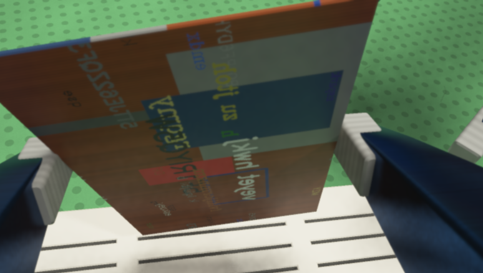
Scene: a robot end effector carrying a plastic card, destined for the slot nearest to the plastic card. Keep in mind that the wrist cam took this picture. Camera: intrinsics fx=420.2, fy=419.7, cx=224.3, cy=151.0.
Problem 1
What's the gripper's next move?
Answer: Swing the plastic card's tail end 9 deg right and 13 deg away from the camera, pivoting on its bottom. Twist it 3 deg counterclockwise, as seen from its tail end. Move the plastic card 2.0 mm left. Then slide it straight in.
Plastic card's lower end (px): [228, 222]
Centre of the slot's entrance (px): [217, 253]
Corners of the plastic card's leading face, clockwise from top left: [147, 232], [311, 209], [312, 212], [147, 235]
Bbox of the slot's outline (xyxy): [141, 243, 289, 263]
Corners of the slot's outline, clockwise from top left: [141, 259], [288, 243], [289, 246], [141, 263]
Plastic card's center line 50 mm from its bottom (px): [205, 151]
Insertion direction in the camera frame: [-0.08, 0.61, 0.79]
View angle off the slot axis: 24 deg
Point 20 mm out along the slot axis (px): [221, 226]
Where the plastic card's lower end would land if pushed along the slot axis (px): [223, 253]
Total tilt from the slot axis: 16 deg
